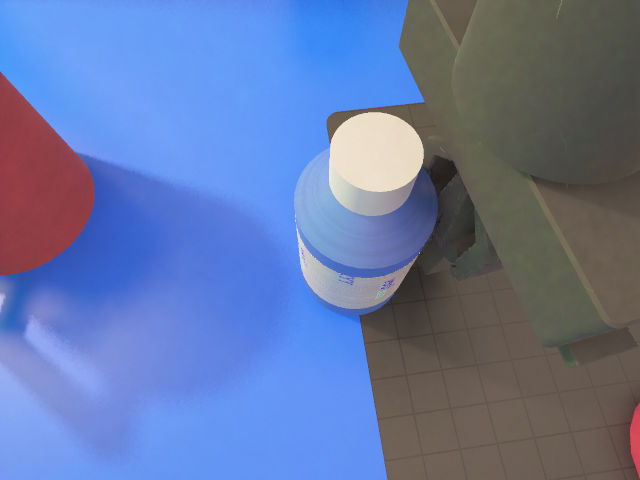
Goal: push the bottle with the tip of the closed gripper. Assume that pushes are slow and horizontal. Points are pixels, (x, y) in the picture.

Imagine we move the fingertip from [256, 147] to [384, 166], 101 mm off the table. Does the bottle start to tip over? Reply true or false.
true

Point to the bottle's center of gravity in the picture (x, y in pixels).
[358, 232]
